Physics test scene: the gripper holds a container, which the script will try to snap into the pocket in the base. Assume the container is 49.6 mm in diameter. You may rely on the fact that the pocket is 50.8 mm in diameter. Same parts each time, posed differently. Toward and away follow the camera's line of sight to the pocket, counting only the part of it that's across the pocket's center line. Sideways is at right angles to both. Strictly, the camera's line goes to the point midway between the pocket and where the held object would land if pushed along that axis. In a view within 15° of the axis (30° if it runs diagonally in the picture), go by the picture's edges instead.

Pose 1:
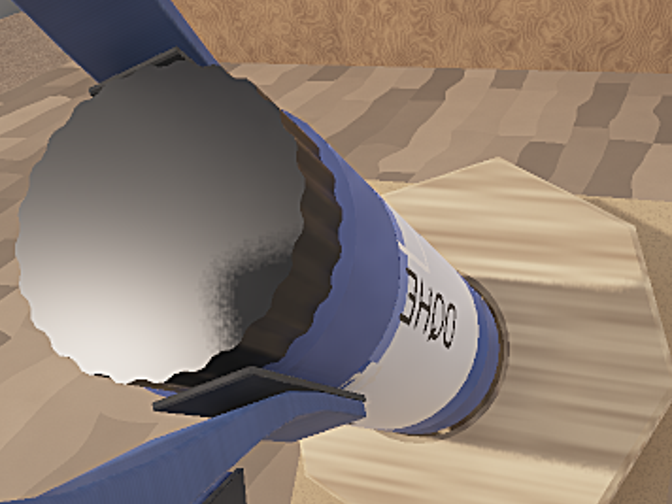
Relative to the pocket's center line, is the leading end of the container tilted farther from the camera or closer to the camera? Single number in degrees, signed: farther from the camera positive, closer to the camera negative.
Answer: 0
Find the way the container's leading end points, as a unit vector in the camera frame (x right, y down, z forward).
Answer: [0.24, 0.13, 0.96]

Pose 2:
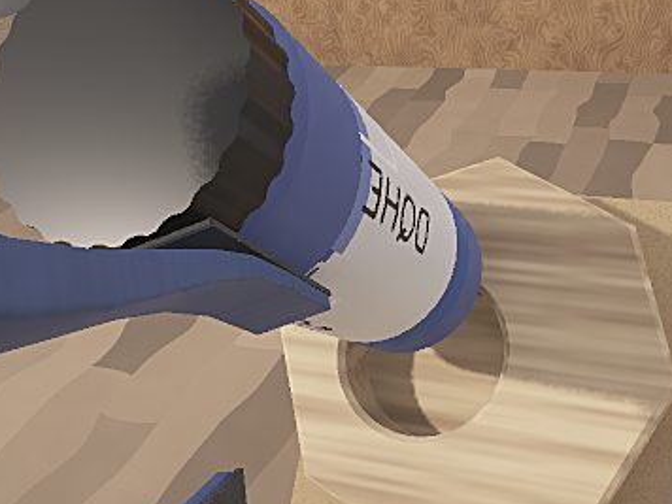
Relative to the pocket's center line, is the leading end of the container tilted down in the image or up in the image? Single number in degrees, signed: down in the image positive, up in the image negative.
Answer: -2
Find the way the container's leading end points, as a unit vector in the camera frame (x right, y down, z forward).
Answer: [0.27, 0.09, 0.96]

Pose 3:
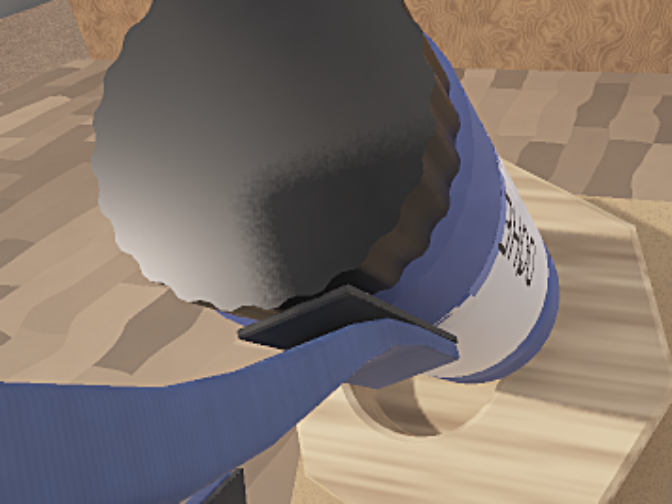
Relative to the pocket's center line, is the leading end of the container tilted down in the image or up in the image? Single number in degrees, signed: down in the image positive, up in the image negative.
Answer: -3
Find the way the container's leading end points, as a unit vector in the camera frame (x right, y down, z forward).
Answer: [0.23, 0.08, 0.97]

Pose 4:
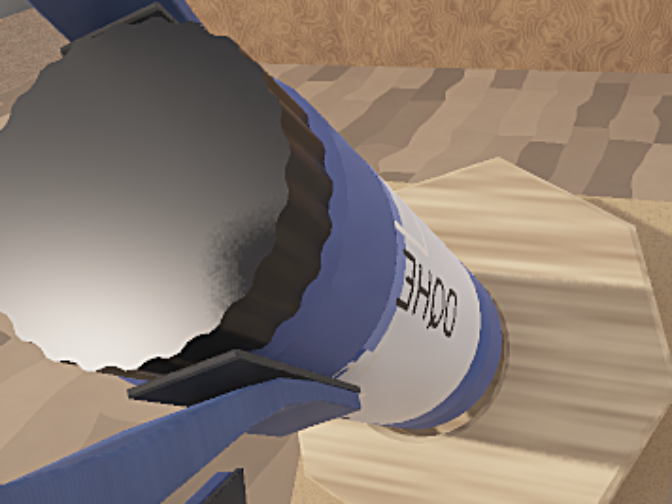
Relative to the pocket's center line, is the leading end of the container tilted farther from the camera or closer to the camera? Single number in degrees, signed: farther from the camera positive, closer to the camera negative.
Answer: 0
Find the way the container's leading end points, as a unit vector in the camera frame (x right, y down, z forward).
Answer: [0.24, 0.13, 0.96]

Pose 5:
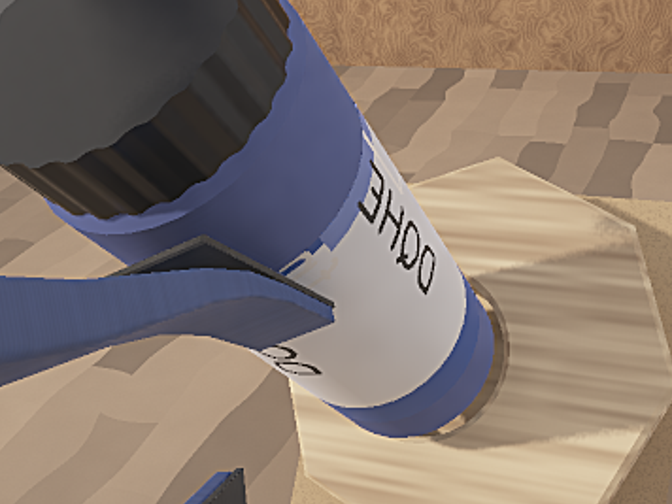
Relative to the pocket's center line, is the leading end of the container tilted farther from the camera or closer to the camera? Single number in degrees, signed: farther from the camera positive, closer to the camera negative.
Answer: -10
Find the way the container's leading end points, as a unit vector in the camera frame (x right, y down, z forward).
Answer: [0.30, 0.37, 0.88]

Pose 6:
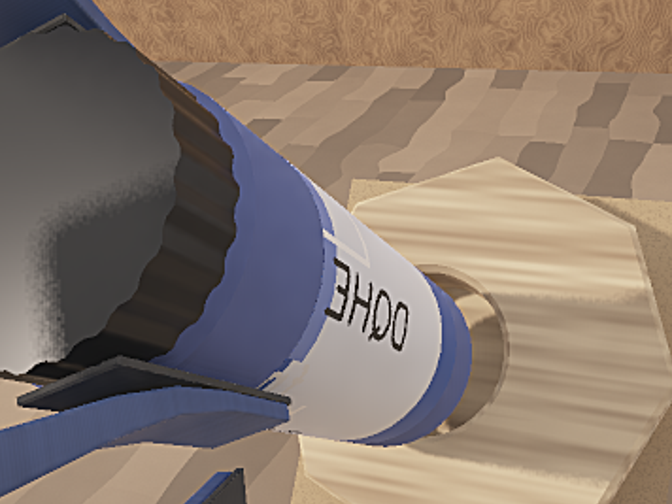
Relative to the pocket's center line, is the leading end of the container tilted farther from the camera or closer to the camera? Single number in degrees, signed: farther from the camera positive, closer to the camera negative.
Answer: -3
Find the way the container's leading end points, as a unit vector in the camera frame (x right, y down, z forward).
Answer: [0.29, 0.17, 0.94]

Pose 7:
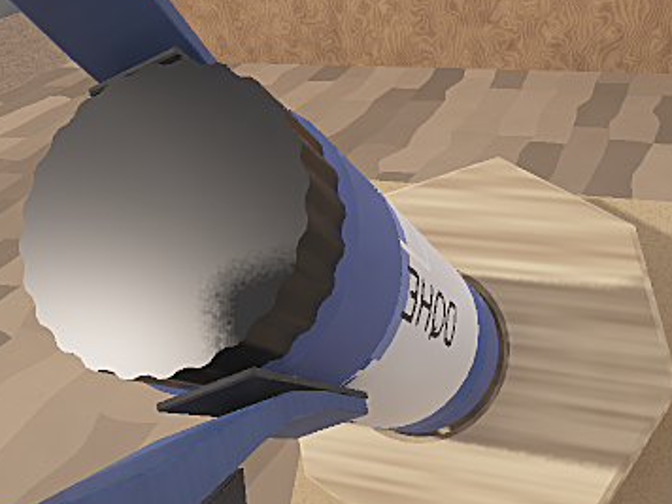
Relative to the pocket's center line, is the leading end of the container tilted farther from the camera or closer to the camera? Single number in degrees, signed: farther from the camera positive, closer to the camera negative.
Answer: 0
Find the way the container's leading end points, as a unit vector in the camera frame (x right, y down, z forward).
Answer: [0.24, 0.14, 0.96]

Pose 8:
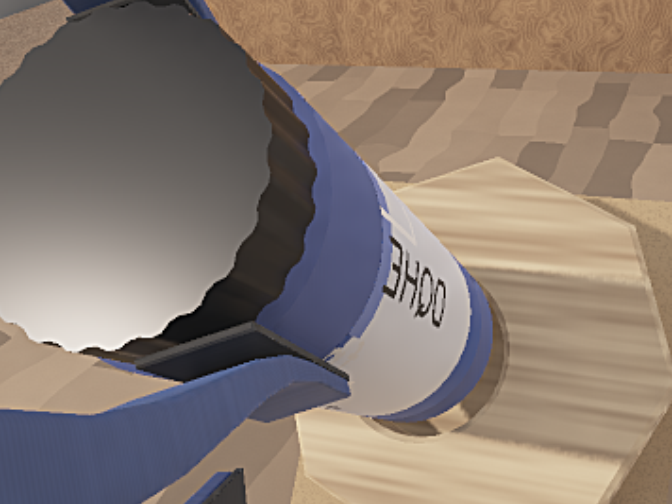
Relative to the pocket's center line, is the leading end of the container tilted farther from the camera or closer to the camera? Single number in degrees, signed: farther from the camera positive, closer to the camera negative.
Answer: 0
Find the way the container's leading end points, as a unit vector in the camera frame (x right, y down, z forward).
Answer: [0.24, 0.13, 0.96]
